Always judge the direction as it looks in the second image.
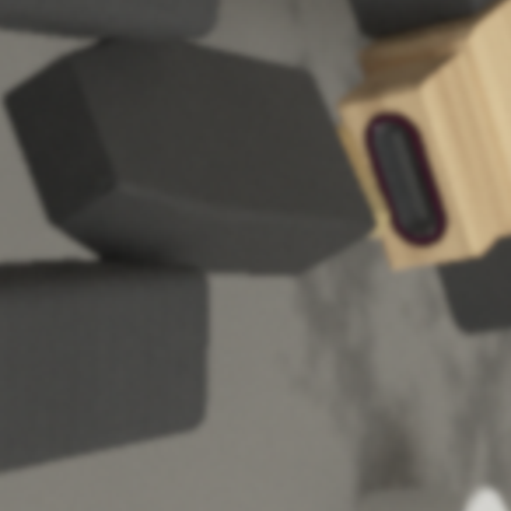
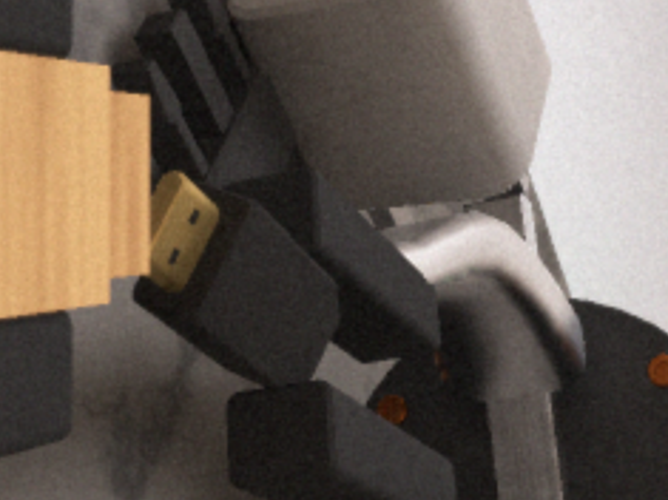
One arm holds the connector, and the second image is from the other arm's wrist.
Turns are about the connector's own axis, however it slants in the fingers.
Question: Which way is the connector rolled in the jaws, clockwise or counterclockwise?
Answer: clockwise

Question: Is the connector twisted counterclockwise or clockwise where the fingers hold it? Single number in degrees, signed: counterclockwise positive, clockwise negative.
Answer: -30
